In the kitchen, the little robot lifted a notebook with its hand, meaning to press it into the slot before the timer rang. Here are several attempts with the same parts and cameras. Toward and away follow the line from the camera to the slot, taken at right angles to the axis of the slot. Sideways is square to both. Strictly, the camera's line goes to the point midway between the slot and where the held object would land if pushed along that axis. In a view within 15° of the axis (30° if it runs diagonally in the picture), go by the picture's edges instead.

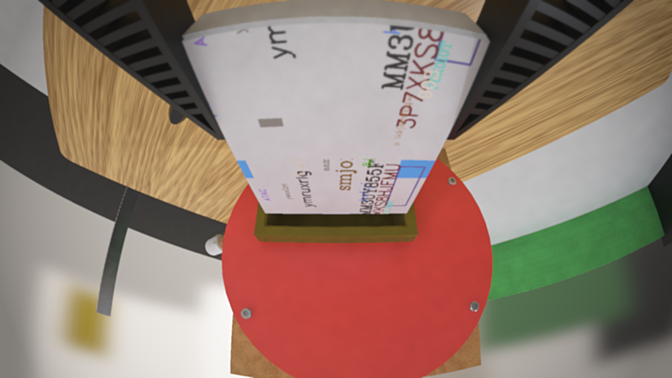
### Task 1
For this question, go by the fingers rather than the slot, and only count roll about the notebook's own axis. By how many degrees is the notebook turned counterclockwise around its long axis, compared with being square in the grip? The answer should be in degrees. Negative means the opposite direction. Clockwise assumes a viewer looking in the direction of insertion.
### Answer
0
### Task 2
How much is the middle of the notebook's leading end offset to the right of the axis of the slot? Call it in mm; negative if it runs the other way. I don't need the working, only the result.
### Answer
0.0
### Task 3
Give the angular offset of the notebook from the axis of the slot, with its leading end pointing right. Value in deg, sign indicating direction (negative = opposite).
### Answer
0
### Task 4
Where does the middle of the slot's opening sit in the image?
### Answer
[336, 209]
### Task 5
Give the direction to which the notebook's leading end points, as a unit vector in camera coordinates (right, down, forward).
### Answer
[0.00, 0.50, 0.87]

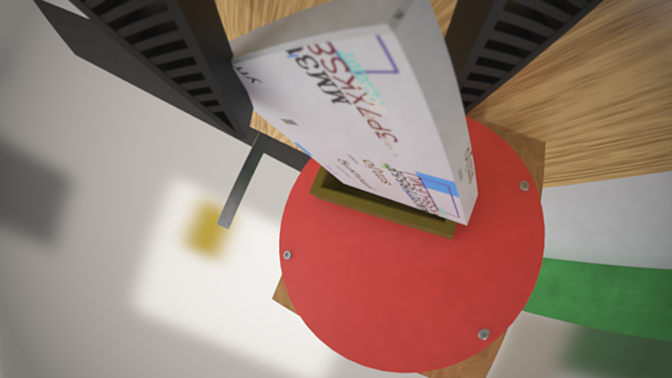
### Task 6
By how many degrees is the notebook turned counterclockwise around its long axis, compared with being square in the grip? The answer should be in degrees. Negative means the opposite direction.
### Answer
-32
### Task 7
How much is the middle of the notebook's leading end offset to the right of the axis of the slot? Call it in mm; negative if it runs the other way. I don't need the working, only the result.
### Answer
9.6
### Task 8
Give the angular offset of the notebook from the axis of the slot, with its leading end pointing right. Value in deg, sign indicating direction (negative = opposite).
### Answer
6
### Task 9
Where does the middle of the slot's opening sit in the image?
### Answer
[383, 186]
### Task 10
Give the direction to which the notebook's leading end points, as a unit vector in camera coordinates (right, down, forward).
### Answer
[0.52, 0.39, 0.76]

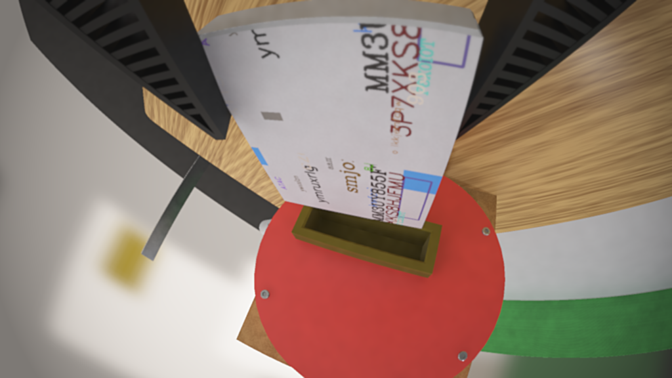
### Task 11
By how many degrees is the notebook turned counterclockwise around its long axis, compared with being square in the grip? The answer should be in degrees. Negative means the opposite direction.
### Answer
-16
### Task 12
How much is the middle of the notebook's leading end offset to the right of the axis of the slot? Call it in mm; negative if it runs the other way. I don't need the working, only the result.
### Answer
-6.7
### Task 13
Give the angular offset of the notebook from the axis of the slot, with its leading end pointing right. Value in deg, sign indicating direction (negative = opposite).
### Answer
2
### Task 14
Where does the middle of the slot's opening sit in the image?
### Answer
[367, 229]
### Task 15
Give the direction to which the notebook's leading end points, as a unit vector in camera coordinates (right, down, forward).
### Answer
[0.14, 0.51, 0.85]

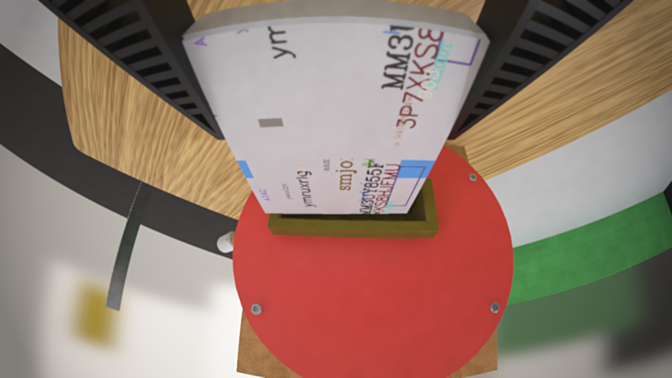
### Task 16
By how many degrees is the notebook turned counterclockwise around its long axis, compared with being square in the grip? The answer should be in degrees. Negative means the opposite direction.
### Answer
0
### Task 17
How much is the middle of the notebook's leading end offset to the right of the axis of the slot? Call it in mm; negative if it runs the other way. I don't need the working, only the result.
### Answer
-9.6
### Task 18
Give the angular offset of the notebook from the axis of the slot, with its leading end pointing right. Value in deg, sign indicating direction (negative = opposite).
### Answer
-2
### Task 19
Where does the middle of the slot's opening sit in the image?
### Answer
[354, 202]
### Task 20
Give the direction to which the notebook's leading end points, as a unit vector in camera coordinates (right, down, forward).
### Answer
[0.00, 0.50, 0.87]

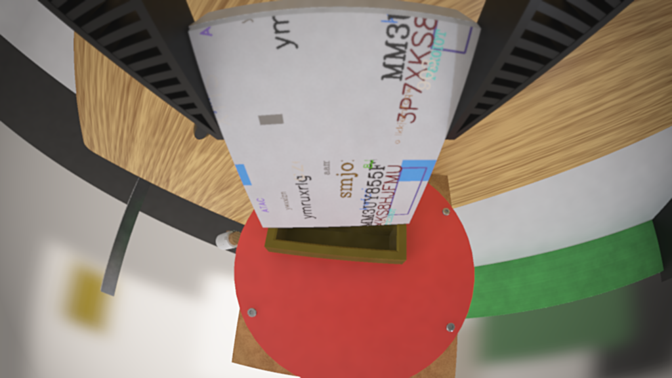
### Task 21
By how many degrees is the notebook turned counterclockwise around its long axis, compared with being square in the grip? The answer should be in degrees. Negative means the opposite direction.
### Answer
2
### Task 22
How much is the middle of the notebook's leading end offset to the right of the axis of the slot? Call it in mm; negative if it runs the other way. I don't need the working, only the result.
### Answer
-0.8
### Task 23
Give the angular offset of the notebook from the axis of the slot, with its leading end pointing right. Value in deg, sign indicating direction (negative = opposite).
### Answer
0
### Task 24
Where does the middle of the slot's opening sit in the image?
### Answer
[337, 230]
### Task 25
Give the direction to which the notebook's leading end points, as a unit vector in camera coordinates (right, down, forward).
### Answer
[0.00, 0.61, 0.80]

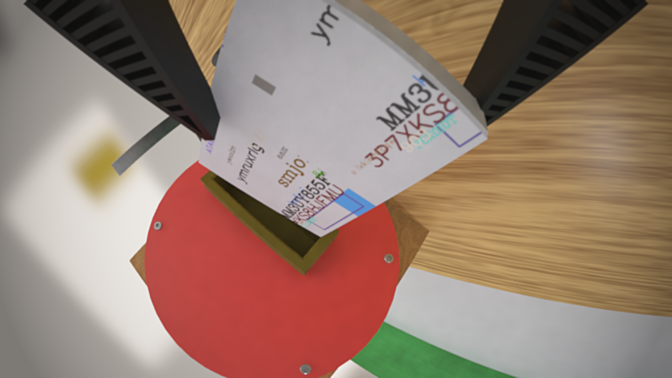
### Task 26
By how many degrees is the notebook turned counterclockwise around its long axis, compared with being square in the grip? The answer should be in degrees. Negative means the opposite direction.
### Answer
-20
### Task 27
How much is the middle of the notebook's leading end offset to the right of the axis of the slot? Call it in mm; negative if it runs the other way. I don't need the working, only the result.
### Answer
2.5
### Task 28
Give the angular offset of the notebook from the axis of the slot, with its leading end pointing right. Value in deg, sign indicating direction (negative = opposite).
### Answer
-20
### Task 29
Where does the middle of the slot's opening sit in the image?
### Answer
[264, 203]
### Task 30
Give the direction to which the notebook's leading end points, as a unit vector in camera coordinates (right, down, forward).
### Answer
[-0.50, 0.40, 0.77]

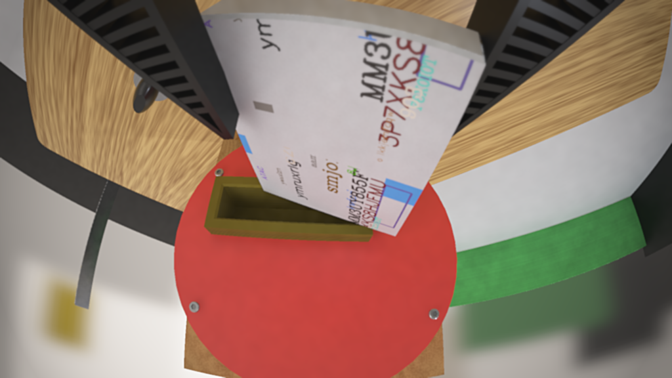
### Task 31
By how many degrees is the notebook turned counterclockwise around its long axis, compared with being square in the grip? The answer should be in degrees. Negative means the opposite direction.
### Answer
-21
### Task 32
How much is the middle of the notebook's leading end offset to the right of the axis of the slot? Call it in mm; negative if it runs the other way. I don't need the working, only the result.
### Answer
23.3
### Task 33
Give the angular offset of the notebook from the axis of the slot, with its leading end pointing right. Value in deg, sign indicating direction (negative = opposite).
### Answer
4
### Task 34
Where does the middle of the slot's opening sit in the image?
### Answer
[287, 203]
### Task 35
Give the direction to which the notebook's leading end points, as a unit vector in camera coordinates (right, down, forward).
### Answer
[0.00, 0.50, 0.87]
